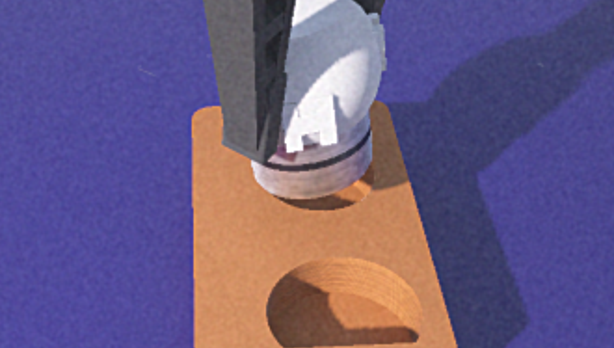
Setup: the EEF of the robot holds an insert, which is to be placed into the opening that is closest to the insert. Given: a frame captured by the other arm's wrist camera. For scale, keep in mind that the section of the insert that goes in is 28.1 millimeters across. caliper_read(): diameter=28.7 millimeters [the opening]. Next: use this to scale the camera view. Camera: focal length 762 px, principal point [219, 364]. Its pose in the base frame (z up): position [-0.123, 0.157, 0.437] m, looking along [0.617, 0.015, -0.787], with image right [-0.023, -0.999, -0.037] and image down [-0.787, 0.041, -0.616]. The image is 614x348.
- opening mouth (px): [319, 171]
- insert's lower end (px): [312, 165]
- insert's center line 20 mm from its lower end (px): [301, 87]
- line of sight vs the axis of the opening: 52°
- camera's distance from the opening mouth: 20.6 cm
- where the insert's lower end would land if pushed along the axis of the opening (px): [309, 204]

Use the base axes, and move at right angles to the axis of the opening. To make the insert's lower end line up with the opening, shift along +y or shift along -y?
-y

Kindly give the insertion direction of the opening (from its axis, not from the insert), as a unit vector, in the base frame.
[0.00, 0.00, -1.00]

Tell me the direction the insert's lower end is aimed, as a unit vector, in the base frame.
[-0.11, -0.17, -0.98]

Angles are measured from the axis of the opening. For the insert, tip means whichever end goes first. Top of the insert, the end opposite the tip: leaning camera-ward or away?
Away

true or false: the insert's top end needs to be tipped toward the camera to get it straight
true

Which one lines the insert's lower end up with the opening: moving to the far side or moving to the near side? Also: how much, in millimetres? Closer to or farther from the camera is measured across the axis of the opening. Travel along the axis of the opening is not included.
13.0 mm to the far side

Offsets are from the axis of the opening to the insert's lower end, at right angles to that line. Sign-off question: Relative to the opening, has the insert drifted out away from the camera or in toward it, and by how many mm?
In toward the camera, 13.0 mm
